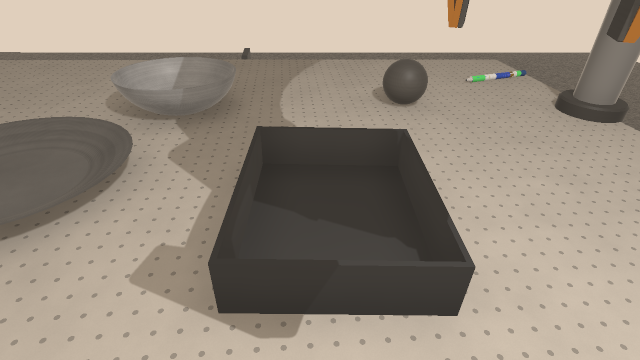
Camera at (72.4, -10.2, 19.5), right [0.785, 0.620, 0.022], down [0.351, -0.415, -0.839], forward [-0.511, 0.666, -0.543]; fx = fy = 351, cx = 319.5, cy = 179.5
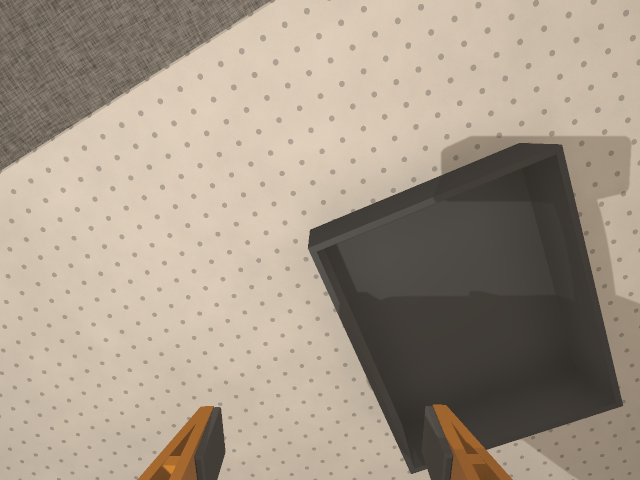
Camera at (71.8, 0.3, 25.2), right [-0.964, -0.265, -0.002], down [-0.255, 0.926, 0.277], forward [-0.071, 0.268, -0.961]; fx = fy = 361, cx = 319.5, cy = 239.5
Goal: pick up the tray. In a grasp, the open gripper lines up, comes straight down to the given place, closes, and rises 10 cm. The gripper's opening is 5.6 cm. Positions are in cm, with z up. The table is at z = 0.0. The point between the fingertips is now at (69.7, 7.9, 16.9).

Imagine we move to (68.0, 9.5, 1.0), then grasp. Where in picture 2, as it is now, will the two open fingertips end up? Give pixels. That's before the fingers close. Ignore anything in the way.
(299, 278) and (376, 278)

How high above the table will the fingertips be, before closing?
1.0 cm

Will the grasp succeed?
Yes

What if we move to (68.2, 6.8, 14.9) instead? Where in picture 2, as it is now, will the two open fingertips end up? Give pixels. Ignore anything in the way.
(288, 365) and (459, 364)

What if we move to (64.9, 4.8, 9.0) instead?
(377, 270) and (494, 269)

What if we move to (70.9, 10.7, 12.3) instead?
(209, 390) and (342, 389)
